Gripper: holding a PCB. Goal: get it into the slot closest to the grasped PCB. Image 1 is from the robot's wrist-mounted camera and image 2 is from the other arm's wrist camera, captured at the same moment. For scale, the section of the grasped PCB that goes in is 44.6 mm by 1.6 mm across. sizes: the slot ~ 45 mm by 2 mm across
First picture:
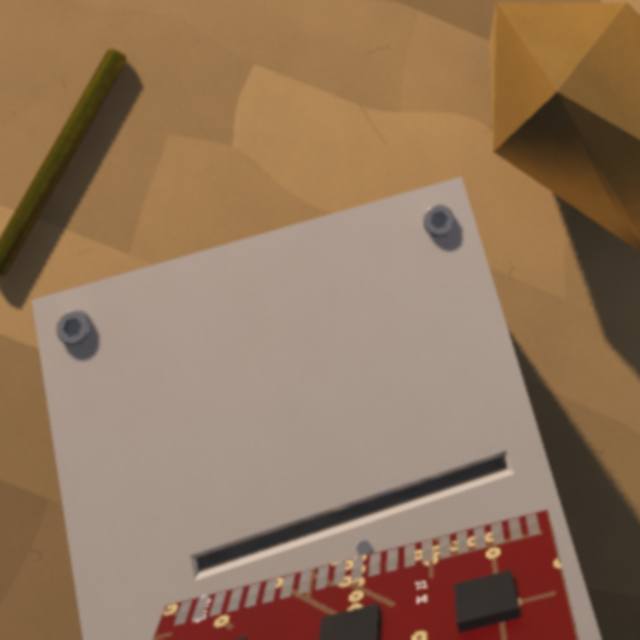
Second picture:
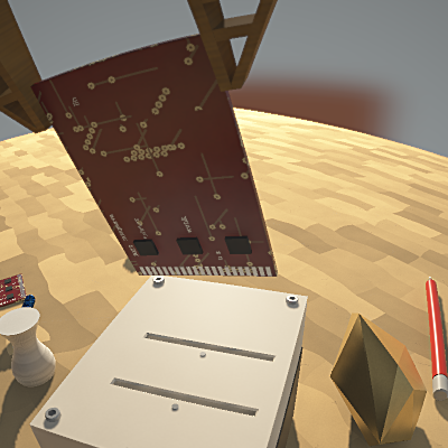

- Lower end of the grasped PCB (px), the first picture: (357, 563)
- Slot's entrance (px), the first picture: (355, 513)
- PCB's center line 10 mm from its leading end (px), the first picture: (351, 627)
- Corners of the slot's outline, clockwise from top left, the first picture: (195, 558), (504, 455), (509, 470), (198, 574)
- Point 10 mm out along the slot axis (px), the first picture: (355, 529)
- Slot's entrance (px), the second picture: (207, 346)
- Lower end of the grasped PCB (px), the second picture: (204, 274)
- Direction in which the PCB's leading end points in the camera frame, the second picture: [0.26, 0.57, 0.78]
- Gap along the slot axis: 27.5 mm
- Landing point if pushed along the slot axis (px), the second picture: (207, 346)
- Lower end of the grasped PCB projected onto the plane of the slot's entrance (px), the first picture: (356, 513)

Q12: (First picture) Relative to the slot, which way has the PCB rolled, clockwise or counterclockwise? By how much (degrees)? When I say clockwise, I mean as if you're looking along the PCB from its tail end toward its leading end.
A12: Clockwise, 1°

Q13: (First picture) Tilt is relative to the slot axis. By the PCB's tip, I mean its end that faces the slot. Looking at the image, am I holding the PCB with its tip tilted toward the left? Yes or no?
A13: No

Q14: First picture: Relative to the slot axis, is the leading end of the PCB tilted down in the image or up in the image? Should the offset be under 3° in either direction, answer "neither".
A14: Up

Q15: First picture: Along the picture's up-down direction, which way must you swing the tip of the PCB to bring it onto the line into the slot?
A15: Downward

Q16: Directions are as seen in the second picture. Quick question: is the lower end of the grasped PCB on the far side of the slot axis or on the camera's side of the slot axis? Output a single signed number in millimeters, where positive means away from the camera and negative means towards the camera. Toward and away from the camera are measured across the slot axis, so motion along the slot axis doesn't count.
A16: -0.1
